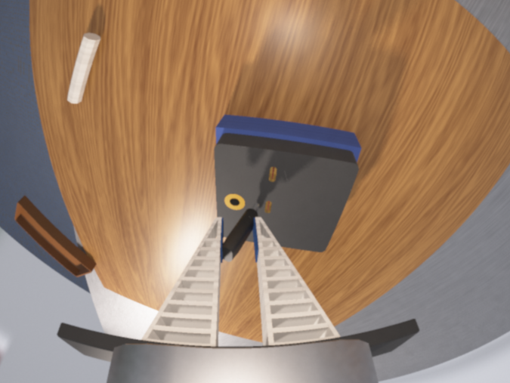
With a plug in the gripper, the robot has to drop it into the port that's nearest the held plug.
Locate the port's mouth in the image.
[268, 207]

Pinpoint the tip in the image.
[256, 208]

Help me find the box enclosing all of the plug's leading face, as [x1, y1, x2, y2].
[254, 202, 259, 214]

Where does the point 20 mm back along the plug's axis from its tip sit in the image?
[241, 231]

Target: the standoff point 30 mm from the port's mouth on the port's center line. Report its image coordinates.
[260, 250]

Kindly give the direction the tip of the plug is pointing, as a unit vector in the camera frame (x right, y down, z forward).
[0.44, -0.51, 0.74]

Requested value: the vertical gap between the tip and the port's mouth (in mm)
1.6

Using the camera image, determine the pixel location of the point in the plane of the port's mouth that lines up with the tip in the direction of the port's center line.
[257, 206]

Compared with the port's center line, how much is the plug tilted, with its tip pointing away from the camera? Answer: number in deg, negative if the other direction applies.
4

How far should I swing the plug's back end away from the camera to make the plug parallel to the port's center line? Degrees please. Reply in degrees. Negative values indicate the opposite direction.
4

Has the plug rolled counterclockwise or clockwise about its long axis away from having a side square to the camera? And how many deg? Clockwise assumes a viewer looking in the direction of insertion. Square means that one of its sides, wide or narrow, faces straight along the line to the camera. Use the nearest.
21° counterclockwise

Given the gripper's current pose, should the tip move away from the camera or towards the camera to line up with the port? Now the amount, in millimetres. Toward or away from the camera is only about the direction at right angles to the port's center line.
1.2 mm towards

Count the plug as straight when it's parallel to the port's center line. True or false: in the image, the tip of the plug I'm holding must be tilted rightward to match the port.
False

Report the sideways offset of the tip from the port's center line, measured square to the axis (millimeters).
6.2
